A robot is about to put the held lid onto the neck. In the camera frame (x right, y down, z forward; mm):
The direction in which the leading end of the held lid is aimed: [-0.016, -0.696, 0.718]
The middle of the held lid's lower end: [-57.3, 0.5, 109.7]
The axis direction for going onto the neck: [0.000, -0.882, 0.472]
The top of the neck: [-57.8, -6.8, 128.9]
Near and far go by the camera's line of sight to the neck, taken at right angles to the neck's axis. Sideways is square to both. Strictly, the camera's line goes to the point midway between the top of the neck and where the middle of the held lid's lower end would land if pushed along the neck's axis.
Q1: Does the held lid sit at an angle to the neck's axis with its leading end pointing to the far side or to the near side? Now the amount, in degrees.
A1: Far side, 16 degrees

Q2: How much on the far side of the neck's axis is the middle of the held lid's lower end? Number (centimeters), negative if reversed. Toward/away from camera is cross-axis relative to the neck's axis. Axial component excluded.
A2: -1.21

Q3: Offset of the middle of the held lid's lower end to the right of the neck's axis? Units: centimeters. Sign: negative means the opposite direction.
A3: -0.61

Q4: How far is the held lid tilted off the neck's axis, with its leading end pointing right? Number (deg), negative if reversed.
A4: +8
